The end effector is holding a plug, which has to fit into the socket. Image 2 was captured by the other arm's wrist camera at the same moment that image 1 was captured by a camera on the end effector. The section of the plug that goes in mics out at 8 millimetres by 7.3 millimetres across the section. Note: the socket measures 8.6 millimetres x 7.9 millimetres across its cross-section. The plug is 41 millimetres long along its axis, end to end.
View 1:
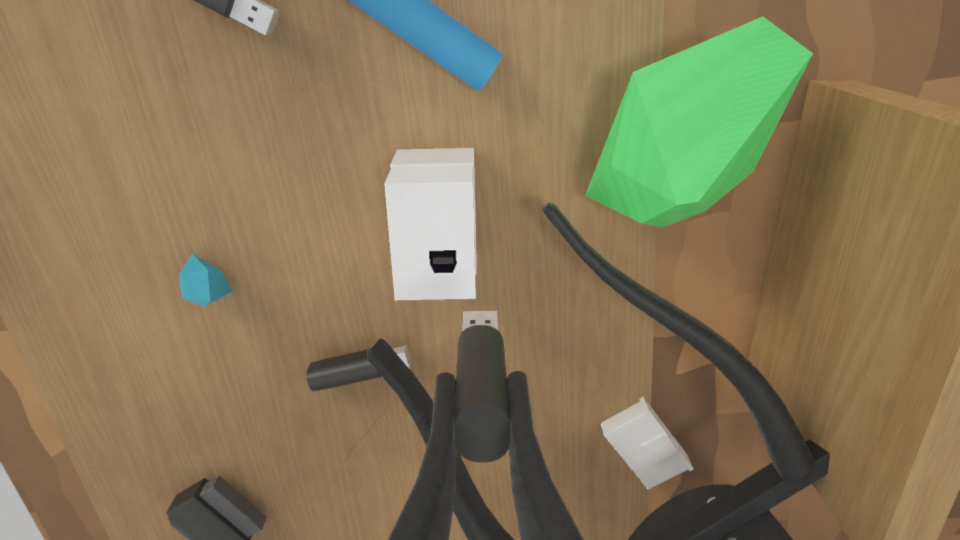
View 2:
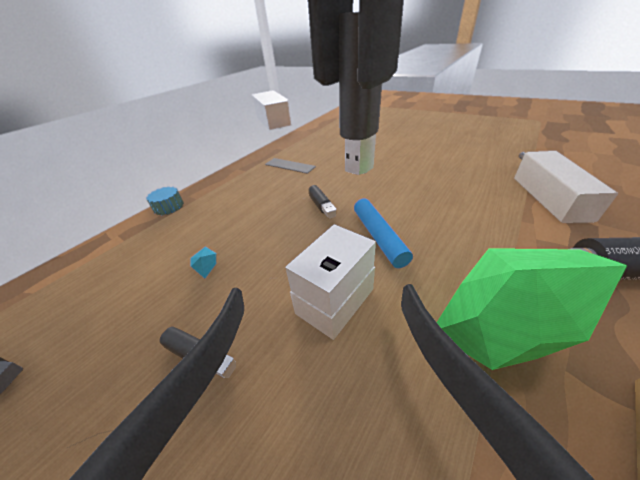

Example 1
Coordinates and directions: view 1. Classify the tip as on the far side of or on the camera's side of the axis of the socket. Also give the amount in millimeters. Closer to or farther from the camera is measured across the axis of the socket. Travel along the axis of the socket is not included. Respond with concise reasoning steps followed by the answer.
View 1: tip at (480, 324), socket at (443, 261)
View 2: tip at (357, 169), socket at (329, 264)
Let g be the gap along the axis, d the offset away from view 1's camera, and s the offset to the right in view 1
s ≈ 10.9 mm
In view 1 it looks 14.0 mm out along the axis: 0.42 g + 0.91 d - 0.06 s = 14.0
In view 2 it looks 31.5 mm out along the axis: 0.7 g - 0.51 d - 0.5 s = 31.5
Solving: g = 48.3 mm, d = -6.2 mm
Answer: 6.2 mm to the camera's side
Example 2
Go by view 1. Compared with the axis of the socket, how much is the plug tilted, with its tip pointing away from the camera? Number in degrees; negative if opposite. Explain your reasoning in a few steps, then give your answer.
If it were straight, the plug would be seen about 31° from end-on
It's seen about 28° from end-on
Its rear end leans 31 - 28 = 3° towards the camera, so its tip points away from the camera
Answer: 3
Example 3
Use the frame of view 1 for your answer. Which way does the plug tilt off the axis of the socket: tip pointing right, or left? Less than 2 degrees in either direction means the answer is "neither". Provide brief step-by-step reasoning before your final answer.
Tip at (480, 324)
30 mm back along its center line: (481, 397)
If it were straight, that would be at (481, 402)
The difference has a component of 0.5 px left
At about 5.11 px/mm, that's 0.5 / 5.11 = 0.1 mm
Its rear end leans asin(0.1 / 30) = 0° that way
Answer: neither
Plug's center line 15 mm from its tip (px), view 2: (359, 123)
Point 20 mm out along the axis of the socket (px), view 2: (326, 231)
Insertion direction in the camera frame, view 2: [0.08, 0.76, 0.65]
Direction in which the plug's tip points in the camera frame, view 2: [0.06, 0.78, 0.63]
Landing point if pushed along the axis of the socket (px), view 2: (356, 266)
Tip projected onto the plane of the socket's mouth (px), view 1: (478, 244)
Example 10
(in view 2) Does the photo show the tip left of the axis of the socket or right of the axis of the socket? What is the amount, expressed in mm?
12.4 mm right
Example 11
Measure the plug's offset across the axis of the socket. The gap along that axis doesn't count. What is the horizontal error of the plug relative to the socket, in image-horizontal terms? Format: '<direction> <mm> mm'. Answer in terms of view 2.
right 12.4 mm
